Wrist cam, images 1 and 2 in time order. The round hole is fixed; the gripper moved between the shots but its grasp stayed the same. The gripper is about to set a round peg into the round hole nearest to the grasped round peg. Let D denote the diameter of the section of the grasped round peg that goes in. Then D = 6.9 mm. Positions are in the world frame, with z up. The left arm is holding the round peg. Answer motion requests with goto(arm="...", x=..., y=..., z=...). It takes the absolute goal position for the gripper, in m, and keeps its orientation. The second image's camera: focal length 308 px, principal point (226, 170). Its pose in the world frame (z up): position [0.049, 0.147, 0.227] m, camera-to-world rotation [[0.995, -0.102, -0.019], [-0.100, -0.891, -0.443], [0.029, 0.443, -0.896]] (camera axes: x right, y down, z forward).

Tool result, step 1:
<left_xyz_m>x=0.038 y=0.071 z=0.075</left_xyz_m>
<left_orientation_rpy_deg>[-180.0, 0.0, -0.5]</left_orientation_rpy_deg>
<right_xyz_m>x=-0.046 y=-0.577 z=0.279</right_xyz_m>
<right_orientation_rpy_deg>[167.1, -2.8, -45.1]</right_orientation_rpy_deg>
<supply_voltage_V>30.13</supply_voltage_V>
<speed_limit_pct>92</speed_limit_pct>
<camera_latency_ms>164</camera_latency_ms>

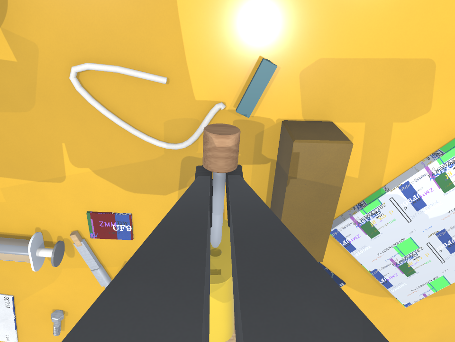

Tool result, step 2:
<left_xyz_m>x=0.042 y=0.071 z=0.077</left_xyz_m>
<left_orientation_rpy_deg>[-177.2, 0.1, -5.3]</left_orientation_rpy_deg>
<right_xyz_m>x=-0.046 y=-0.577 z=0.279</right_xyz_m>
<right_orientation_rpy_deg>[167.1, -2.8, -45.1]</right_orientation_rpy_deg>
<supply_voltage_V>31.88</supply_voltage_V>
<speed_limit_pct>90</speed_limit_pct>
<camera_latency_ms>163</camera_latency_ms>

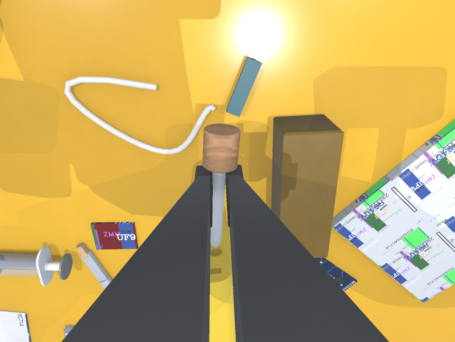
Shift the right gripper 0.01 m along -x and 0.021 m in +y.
goto(arm="right", x=-0.056, y=-0.556, z=0.279)
